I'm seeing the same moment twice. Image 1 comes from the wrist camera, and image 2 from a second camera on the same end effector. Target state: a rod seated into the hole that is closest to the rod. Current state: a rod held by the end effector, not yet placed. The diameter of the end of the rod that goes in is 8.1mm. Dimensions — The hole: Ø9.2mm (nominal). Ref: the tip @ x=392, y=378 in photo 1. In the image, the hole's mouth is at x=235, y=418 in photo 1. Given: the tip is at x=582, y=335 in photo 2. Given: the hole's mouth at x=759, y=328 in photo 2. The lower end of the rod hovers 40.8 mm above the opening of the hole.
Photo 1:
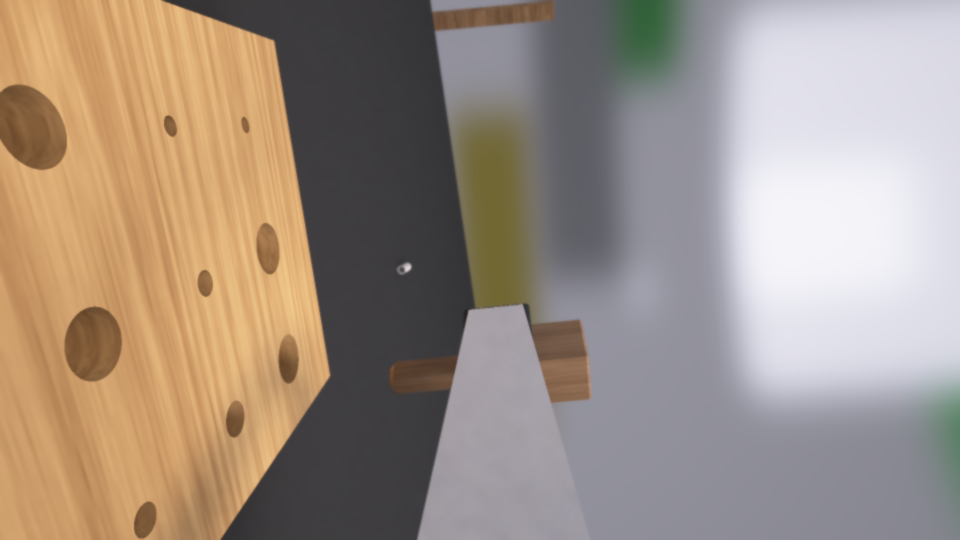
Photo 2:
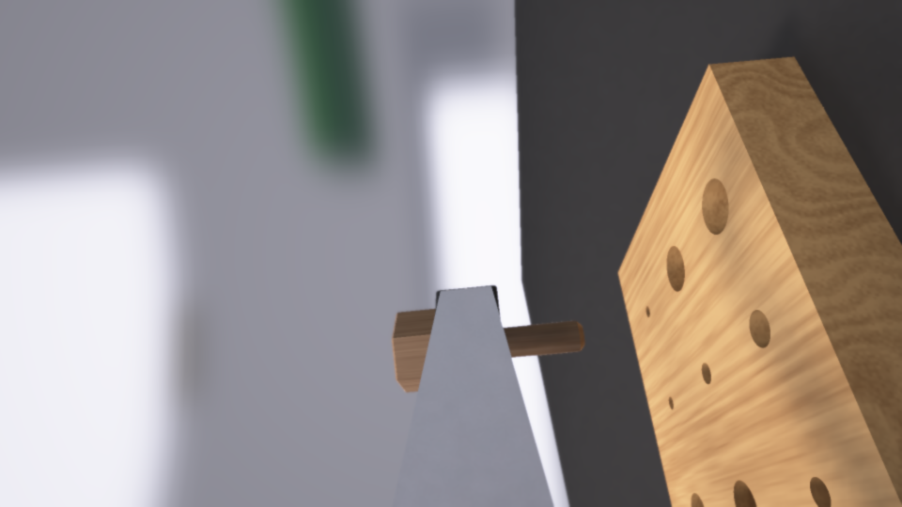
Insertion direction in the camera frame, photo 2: [1.00, -0.07, -0.05]

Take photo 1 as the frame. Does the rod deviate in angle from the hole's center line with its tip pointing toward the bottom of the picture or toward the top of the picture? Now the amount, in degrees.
Down, 2°

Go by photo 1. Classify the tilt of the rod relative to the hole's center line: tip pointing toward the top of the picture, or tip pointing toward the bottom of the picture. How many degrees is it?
Down, 2°

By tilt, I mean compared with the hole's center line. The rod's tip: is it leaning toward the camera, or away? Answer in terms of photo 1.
away

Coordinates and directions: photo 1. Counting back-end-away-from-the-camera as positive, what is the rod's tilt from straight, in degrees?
-2 degrees
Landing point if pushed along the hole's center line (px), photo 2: x=742, y=325
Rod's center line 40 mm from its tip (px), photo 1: x=550, y=363
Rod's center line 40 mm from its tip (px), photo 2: x=431, y=349
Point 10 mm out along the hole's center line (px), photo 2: x=717, y=331
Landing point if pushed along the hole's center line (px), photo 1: x=237, y=387
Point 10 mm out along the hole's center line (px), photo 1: x=273, y=416

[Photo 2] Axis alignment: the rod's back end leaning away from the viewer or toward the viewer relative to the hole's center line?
Away

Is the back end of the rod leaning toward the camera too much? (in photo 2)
No
